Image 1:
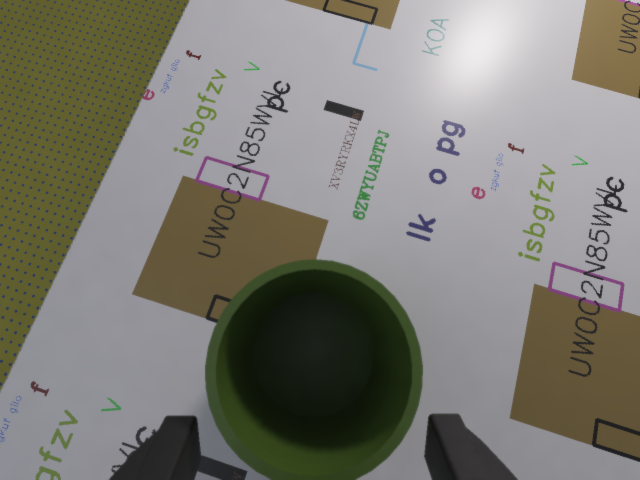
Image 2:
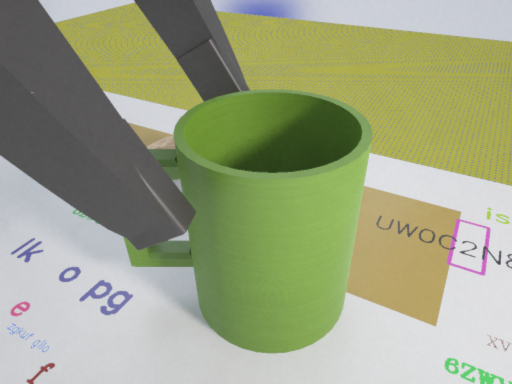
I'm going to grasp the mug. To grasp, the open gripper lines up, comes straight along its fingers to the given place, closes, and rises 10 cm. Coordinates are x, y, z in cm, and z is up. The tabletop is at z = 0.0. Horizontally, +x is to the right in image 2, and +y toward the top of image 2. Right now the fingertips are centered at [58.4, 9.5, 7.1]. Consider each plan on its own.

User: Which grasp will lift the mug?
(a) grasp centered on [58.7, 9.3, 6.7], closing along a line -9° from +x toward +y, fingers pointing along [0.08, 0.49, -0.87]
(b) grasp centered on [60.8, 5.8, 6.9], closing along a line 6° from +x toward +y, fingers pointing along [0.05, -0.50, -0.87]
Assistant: (b)
